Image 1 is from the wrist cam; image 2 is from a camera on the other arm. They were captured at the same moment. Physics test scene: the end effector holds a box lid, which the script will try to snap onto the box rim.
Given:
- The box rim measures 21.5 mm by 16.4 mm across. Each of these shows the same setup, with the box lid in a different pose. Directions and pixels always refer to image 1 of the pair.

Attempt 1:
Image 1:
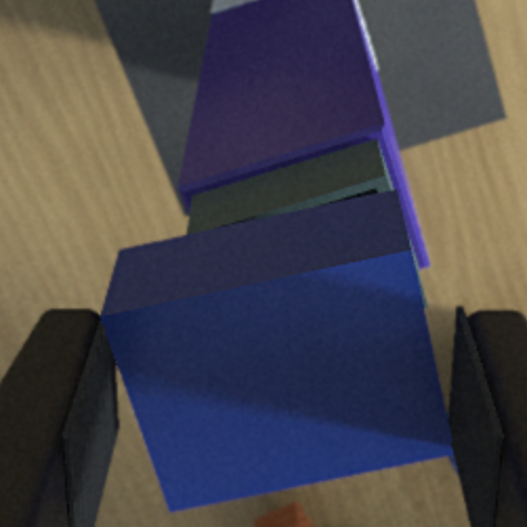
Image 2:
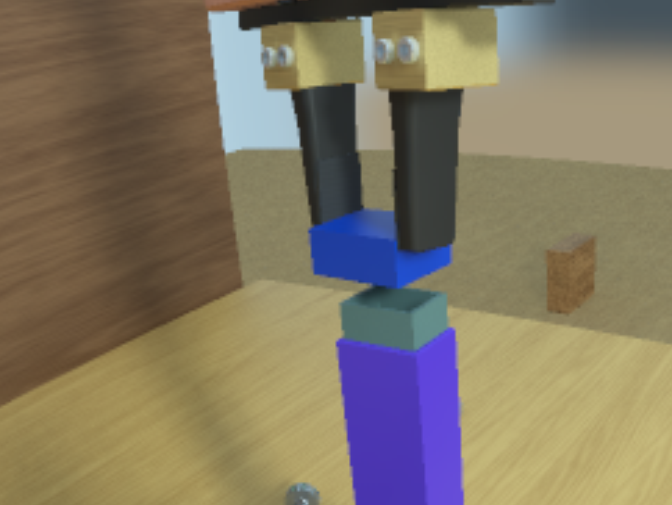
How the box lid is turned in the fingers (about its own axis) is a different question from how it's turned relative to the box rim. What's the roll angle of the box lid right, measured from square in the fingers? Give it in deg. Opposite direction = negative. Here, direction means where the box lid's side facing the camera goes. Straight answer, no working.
-14
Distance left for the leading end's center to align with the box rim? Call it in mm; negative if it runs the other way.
-2.8
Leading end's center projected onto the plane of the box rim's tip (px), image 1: (282, 277)

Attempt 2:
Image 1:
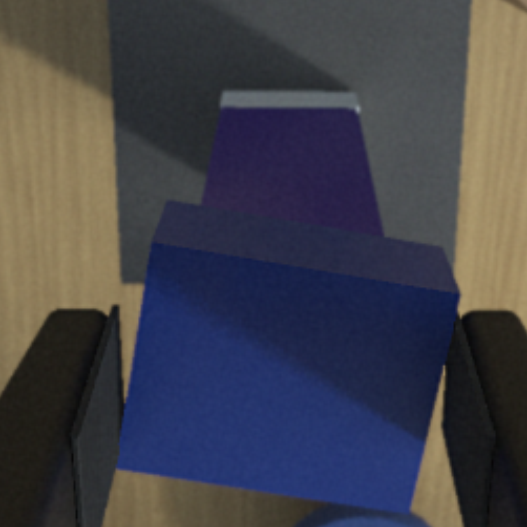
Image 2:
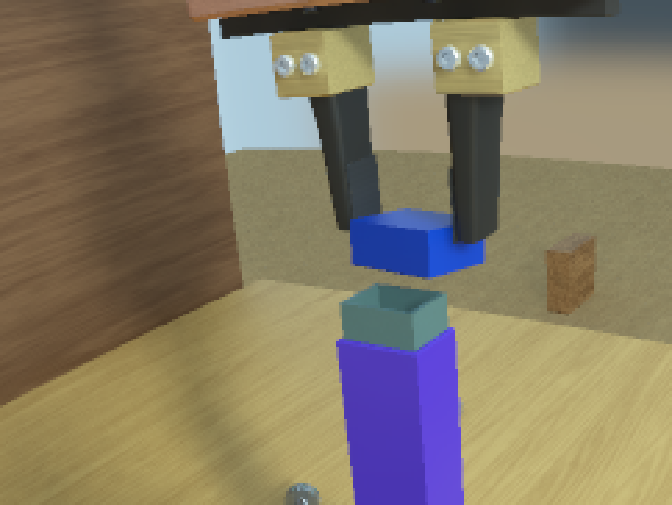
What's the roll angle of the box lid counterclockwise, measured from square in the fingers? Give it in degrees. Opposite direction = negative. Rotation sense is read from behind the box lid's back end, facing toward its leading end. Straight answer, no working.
-10
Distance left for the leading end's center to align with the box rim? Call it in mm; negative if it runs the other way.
-0.3
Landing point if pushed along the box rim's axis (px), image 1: (286, 301)

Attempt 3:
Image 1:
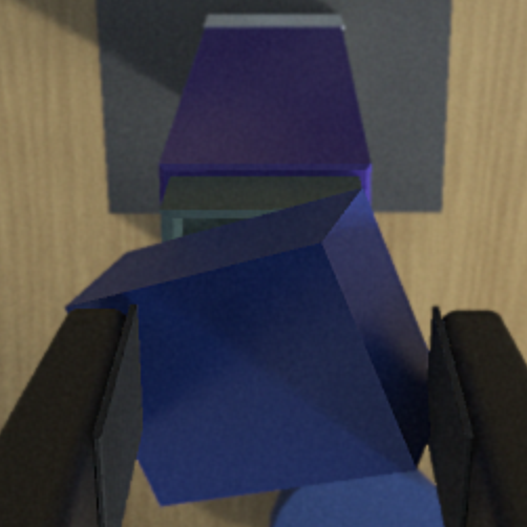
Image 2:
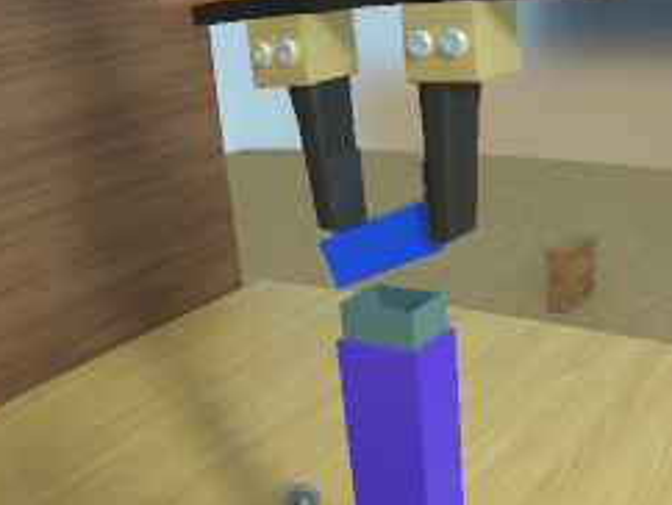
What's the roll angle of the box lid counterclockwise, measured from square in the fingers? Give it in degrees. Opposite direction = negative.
+24
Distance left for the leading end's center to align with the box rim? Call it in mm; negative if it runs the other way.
+2.0
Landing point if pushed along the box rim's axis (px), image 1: (282, 274)
